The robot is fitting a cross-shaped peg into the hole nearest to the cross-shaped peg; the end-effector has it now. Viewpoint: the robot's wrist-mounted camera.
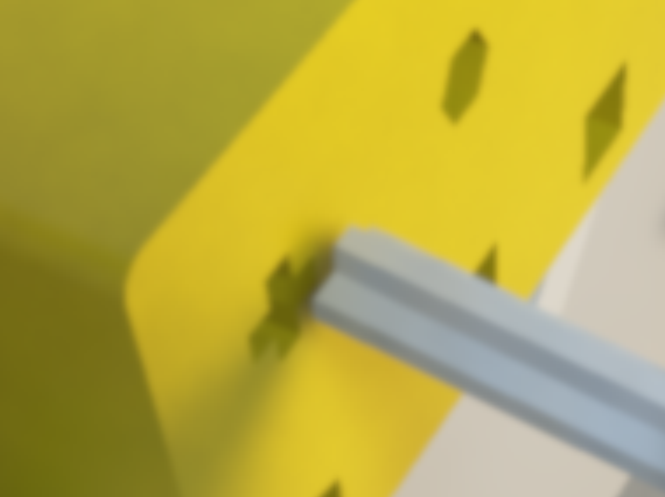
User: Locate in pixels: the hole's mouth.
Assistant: x=283, y=309
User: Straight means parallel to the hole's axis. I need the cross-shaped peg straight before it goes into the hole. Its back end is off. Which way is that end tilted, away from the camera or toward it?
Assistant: Away from the camera.
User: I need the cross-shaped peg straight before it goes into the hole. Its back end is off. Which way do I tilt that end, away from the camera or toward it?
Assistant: Toward the camera.
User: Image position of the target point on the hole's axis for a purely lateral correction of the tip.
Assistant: x=305, y=318
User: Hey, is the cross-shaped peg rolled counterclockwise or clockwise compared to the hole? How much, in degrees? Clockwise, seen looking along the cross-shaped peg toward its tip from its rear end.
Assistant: 0°
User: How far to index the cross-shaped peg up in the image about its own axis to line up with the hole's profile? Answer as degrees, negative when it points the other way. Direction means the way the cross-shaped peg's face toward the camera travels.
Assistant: 0
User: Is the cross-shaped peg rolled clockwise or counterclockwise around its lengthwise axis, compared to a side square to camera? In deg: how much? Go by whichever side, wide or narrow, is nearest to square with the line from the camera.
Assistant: clockwise, 36°
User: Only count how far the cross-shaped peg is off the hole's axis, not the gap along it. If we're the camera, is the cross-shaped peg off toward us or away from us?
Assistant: away from us
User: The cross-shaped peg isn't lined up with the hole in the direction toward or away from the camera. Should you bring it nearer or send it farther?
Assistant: Nearer
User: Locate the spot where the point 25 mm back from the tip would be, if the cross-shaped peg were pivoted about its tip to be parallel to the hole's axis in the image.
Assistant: x=632, y=387
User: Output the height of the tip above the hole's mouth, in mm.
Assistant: 2.0 mm
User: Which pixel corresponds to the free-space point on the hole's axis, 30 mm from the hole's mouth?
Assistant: x=637, y=453
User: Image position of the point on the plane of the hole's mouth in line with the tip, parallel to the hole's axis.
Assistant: x=321, y=263
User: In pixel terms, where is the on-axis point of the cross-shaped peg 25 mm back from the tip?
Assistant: x=627, y=411
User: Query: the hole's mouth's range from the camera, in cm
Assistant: 13.8 cm
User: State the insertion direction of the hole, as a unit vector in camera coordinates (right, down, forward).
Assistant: [-0.89, -0.39, 0.24]
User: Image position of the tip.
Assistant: x=342, y=271
